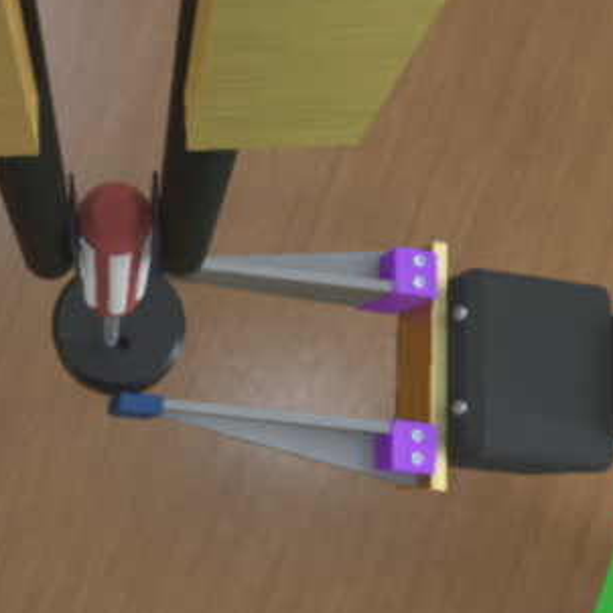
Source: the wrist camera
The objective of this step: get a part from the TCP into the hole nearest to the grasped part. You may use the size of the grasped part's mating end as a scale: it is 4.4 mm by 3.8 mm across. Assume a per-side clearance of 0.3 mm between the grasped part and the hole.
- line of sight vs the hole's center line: 12 degrees

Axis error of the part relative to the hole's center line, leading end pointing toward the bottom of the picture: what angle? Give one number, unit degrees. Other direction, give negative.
-1
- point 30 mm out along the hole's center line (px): [124, 323]
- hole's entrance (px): [122, 343]

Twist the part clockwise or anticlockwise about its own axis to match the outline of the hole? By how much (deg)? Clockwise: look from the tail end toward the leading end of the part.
Unclear from this view: somewhere between 25 degrees clockwise and 12 degrees anticlockwise. A closer look or another angle would help.

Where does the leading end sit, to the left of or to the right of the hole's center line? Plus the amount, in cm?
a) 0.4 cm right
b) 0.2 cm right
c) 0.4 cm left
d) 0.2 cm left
c

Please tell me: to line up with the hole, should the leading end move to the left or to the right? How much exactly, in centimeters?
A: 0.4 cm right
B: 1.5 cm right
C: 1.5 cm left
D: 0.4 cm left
A
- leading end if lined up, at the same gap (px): [123, 342]
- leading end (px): [110, 340]
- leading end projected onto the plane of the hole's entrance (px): [110, 342]
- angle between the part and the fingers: 2 degrees

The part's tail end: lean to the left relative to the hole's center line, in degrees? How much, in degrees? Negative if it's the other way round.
0

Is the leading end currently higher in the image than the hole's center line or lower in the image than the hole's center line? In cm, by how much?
0.1 cm higher

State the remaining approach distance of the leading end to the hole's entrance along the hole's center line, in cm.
Hard to tell from nearly end-on: probably 0 to 0.9 cm. A side view would settle it.
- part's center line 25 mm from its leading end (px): [111, 325]
